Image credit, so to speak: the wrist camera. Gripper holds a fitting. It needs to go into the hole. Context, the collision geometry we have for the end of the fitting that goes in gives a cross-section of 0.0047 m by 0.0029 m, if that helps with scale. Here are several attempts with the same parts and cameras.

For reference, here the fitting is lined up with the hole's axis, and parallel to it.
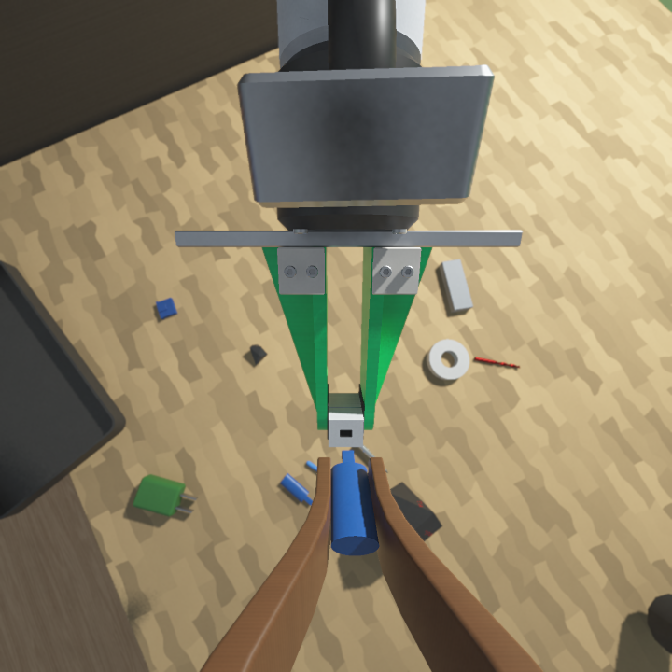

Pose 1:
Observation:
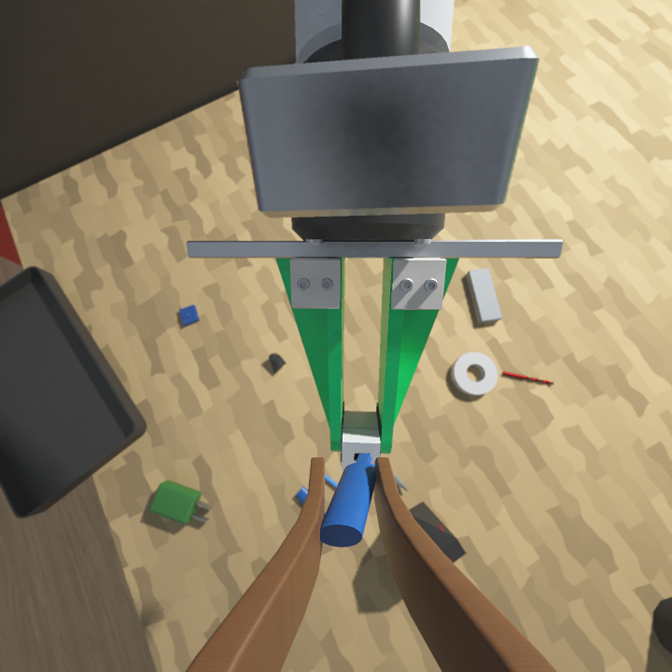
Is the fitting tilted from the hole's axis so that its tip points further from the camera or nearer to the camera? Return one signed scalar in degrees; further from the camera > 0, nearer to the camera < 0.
4.2
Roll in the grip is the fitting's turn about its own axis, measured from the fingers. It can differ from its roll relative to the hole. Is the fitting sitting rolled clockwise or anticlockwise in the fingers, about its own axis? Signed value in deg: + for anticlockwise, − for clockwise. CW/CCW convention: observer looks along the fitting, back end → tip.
16.6
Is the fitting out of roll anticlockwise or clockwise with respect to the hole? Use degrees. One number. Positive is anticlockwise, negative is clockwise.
17.3
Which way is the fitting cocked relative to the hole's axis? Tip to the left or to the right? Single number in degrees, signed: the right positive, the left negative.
11.9
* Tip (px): (365, 456)
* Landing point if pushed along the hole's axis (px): (365, 451)

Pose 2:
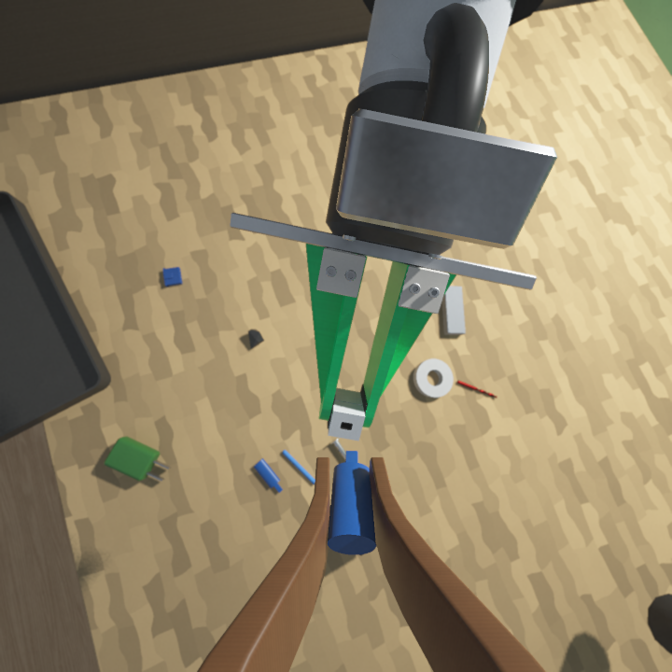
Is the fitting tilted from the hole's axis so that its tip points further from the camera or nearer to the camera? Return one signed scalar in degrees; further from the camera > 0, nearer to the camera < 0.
1.1
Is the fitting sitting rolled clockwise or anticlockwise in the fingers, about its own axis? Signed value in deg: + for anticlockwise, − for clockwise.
0.0
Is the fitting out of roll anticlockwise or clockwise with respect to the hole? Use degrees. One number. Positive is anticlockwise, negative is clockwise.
11.3
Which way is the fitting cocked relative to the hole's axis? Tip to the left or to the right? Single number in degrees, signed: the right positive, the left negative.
3.6
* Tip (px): (351, 453)
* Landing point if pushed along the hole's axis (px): (348, 419)

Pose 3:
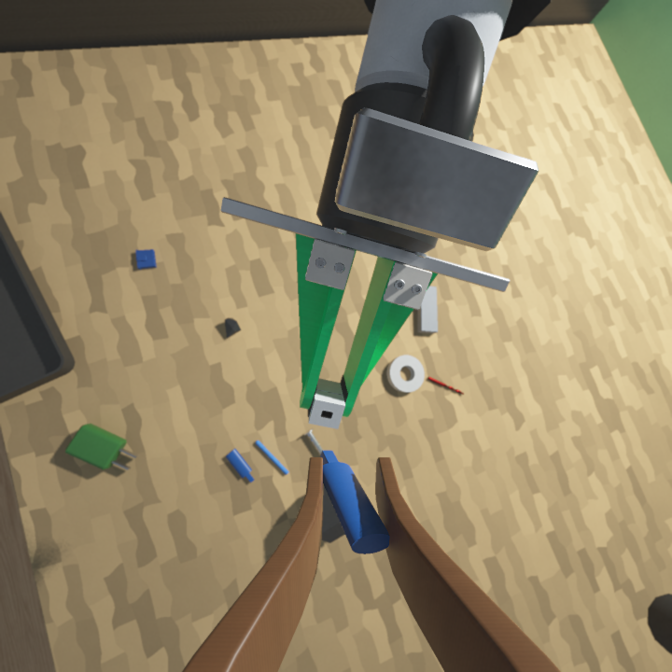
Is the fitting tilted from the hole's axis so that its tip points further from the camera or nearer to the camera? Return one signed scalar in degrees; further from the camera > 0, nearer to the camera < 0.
-2.6
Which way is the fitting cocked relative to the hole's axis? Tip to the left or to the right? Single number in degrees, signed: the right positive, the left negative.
-15.1
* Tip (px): (326, 453)
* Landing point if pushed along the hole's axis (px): (322, 411)

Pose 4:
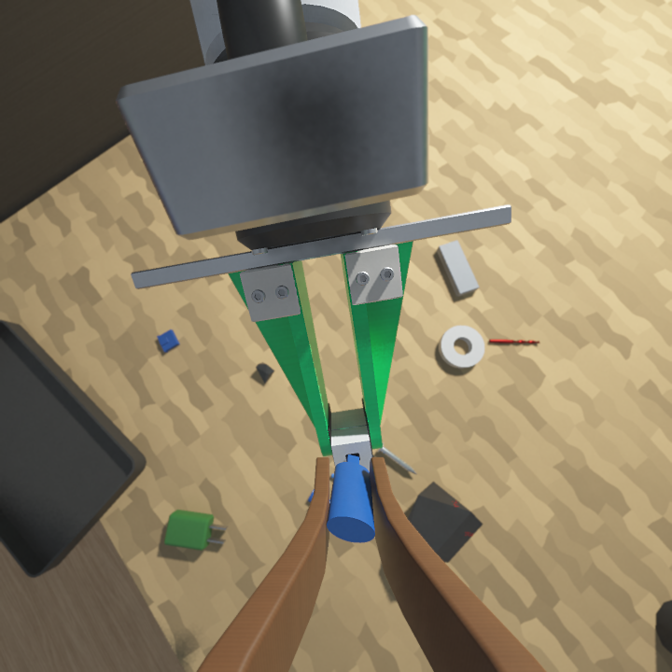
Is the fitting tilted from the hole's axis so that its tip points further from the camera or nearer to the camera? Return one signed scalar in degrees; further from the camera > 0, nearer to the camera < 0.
11.1
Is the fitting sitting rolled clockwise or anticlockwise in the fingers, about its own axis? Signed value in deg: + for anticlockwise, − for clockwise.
-11.9
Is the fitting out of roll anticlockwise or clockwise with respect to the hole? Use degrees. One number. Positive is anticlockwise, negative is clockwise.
-21.0
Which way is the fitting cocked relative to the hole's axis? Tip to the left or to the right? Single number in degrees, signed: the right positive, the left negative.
3.6
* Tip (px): (352, 459)
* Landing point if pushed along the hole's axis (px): (352, 457)

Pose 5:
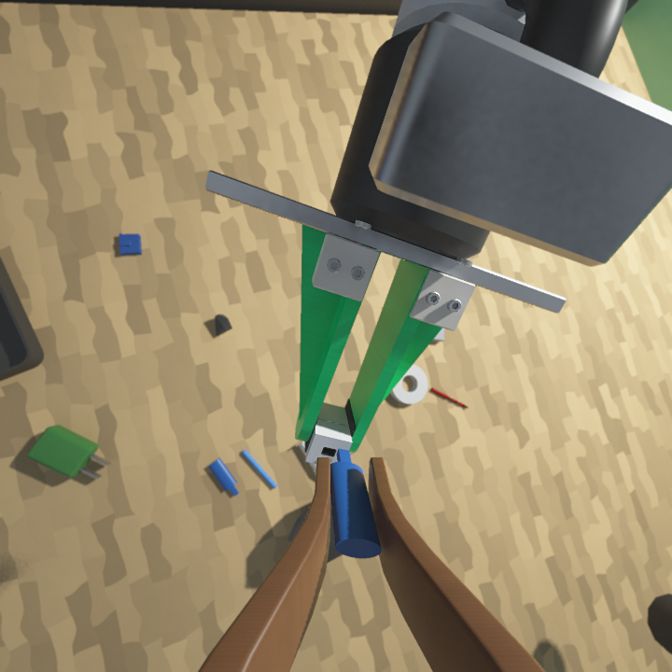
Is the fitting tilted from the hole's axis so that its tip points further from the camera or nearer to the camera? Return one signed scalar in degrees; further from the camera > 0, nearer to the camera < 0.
0.0
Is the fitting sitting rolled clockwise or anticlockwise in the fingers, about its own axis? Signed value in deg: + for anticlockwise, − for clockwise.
-16.4
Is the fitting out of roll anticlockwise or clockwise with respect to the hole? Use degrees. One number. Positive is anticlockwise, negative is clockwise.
1.9
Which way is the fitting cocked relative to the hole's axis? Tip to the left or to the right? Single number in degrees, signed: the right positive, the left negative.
0.0
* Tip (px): (342, 452)
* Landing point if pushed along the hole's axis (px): (342, 450)

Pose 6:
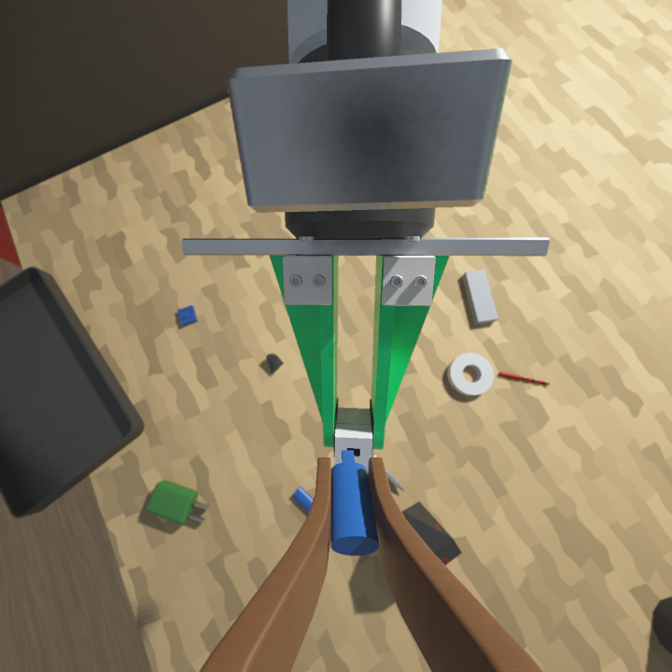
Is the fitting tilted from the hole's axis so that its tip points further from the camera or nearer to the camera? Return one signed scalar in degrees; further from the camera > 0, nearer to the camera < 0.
-1.7
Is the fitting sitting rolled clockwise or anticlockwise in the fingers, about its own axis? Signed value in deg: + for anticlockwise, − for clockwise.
0.0
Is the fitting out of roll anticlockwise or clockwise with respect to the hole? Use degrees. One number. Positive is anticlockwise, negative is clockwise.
0.1
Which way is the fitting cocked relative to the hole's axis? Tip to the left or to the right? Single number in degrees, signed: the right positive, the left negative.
-4.2
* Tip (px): (347, 453)
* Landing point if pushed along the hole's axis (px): (347, 446)

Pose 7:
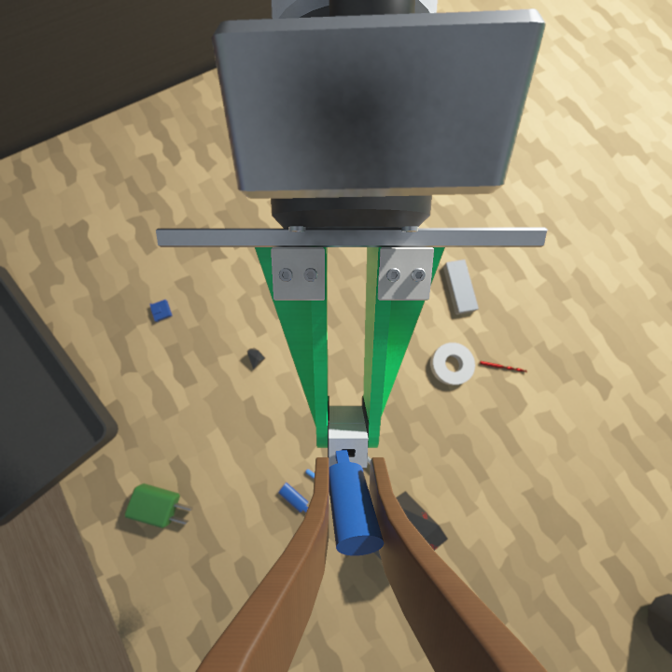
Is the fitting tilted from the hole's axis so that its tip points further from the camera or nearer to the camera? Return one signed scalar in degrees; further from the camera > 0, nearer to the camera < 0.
-0.4
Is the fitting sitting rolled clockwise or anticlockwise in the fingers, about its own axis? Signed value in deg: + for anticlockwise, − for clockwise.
0.0
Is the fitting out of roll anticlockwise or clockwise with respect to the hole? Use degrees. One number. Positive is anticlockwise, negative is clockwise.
0.0
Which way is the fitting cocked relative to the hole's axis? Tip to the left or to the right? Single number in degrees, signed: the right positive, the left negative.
-5.6
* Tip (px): (341, 453)
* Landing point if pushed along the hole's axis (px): (341, 452)
